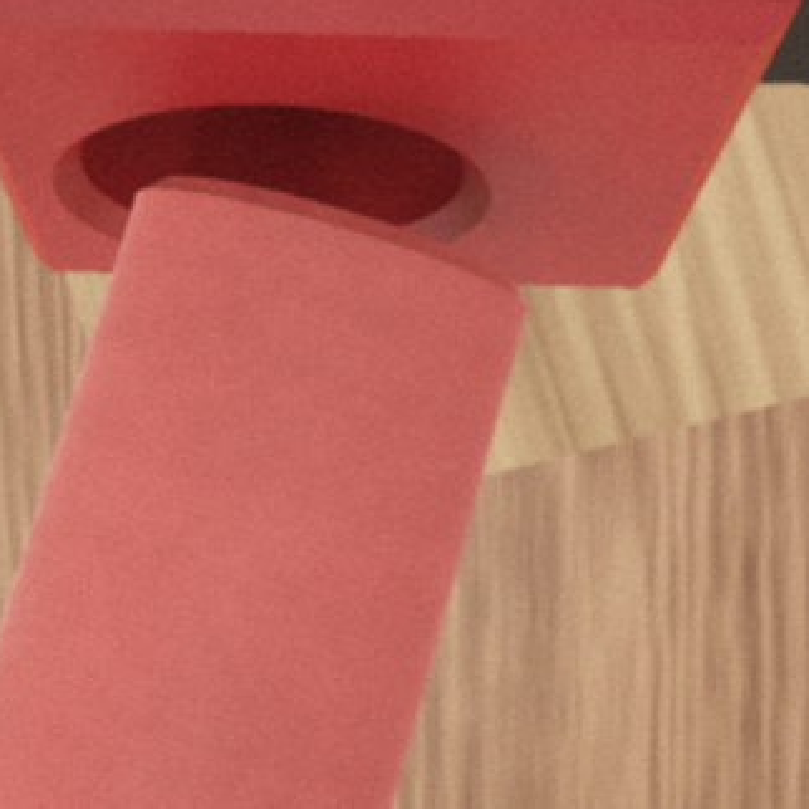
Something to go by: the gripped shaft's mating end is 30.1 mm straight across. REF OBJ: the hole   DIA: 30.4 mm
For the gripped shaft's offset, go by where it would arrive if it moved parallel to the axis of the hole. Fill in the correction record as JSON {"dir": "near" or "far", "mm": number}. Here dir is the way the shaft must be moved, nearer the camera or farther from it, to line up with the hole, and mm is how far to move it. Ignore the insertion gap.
{"dir": "far", "mm": 5.2}
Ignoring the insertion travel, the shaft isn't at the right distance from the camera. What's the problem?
It's too close to the camera.
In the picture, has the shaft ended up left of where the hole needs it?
No
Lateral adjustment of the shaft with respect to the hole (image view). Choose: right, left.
Left
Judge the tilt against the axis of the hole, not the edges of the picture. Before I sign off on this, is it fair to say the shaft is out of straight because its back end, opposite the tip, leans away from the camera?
Yes
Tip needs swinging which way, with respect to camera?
Away from the camera.
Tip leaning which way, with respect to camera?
Toward the camera.
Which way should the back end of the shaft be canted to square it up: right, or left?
It should be canted right.
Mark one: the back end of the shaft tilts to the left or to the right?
left
